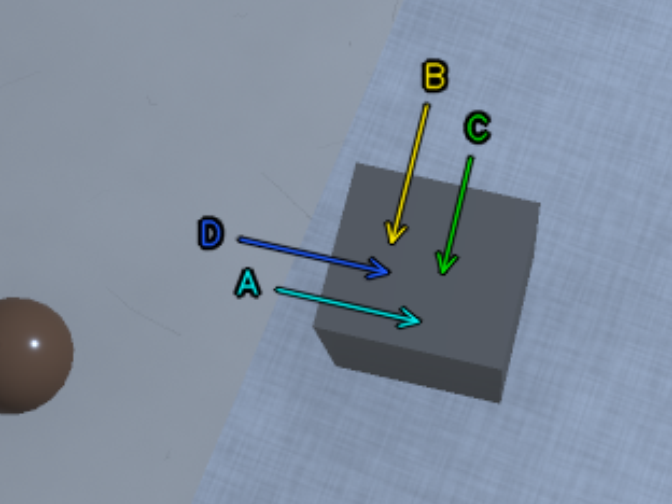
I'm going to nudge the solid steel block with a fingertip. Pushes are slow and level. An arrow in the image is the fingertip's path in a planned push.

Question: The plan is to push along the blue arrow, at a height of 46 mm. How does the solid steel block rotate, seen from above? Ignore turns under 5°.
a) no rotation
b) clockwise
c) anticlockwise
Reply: a
